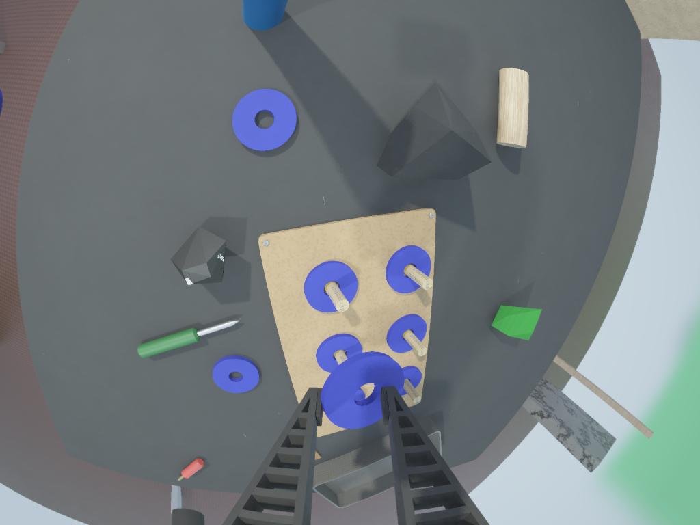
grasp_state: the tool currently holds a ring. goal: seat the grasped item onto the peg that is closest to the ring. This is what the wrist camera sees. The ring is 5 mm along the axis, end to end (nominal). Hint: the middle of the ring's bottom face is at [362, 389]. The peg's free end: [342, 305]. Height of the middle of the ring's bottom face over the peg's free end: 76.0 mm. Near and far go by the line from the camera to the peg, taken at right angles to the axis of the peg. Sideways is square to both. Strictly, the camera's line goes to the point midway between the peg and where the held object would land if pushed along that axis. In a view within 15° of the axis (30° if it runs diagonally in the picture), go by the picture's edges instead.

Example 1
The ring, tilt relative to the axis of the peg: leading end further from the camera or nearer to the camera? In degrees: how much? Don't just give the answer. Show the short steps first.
Leading end at [362, 389]
10 mm back along its center line: [371, 400]
If it were straight, that would be at [369, 403]
The difference has a component of 1.5 px nearer to the camera
At about 1.18 px/mm, that's 1.5 / 1.18 = 1.3 mm
Its rear end leans asin(1.3 / 10) = 7° that way, so its leading end points further from the camera
=> further, 7 degrees
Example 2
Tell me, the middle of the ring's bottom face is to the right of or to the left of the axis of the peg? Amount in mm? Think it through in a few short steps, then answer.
Leading end at [362, 389], peg at [342, 305]
Gap along the axis ≈ 76.0 mm
Pushed straight on, it lands at [324, 315]
Its miss has a component of 20.5 px to the left
Scale that way ≈ 1.39 px/mm
Offset = 20.5 / 1.39 = 14.7 mm
=> left, 14.7 mm
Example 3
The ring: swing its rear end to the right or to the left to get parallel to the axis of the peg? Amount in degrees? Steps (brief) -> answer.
Leading end at [362, 389]
10 mm back along its center line: [371, 400]
If it were straight, that would be at [369, 403]
The difference has a component of 3.4 px to the right
At about 2.07 px/mm, that's 3.4 / 2.07 = 1.6 mm
Its rear end leans asin(1.6 / 10) = 9° that way, so its leading end points to the left
=> left, 9 degrees
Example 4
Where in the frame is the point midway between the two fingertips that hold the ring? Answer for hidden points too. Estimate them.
[352, 393]
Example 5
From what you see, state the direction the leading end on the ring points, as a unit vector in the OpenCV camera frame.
[-0.41, -0.17, 0.90]
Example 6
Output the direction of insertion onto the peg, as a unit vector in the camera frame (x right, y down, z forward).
[-0.32, -0.35, 0.88]
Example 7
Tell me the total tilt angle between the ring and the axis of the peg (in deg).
12 degrees
